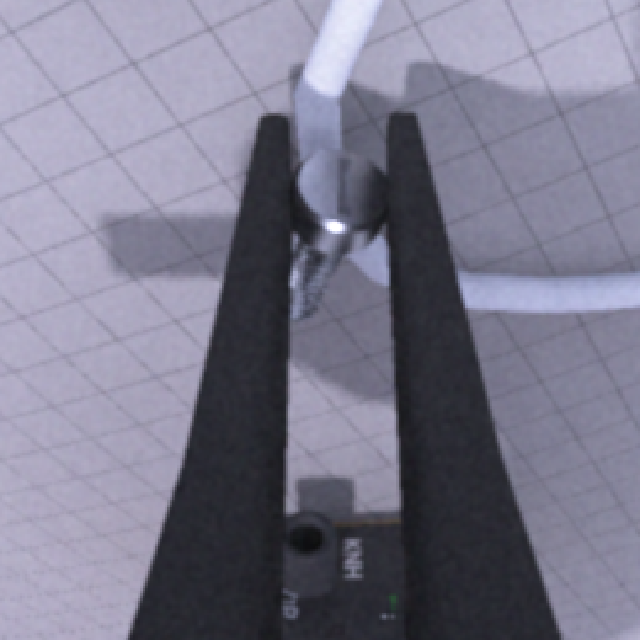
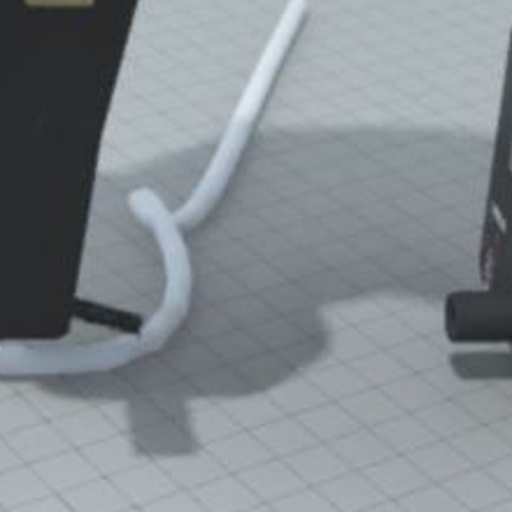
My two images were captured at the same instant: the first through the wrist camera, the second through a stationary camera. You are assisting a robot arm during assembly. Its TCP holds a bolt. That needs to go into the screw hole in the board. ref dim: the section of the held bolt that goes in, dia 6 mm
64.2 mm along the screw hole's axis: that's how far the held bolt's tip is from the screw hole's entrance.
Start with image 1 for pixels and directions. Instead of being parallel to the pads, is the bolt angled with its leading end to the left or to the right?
left
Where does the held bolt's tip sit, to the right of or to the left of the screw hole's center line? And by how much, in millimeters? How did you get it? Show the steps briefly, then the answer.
Leading end at (295,303), screw hole at (306,535)
Gap along the axis ≈ 64.2 mm
Pushed straight in, it lands at (309,529)
Its miss has a component of 3.5 px to the right
Scale that way ≈ 5.67 px/mm
Offset = 3.5 / 5.67 = 0.6 mm
Answer: 0.6 mm right
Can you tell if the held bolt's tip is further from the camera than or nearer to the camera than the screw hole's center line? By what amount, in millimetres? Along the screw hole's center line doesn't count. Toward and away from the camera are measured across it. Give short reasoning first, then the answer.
Image 1: leading end at (295,303), screw hole at (306,535)
Image 2: leading end at (142,326), screw hole at (450,317)
Let g be the gap along the axis, d the offset away from image 1's camera, and s the offset to the right in image 1
s ≈ 0.6 mm
In image 1 it looks 30.5 mm out along the axis: 0.46 g + 0.89 d = 30.5
In image 2 it looks 62.2 mm out along the axis: 0.96 g + 0.13 d + 0.23 s = 62.2
Solving: g = 64.5 mm, d = 0.9 mm
Answer: 0.9 mm further
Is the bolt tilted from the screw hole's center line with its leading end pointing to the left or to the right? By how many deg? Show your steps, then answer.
Leading end at (295,303)
20 mm back along its center line: (329,221)
If it were straight, that would be at (289,193)
The difference has a component of 38.7 px to the right
At about 8.6 px/mm, that's 38.7 / 8.6 = 4.5 mm
Its tail end leans asin(4.5 / 20) = 13° that way, so its leading end points to the left
Answer: 13 deg left
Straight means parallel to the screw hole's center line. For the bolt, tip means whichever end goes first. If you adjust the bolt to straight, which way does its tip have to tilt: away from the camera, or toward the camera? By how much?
Toward the camera, 12 degrees
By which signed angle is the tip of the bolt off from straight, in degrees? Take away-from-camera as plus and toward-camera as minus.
+12°
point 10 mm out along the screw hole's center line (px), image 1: (304,509)
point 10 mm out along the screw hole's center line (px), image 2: (403,318)
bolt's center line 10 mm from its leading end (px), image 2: (95,313)
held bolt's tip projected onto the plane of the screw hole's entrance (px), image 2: (449,321)
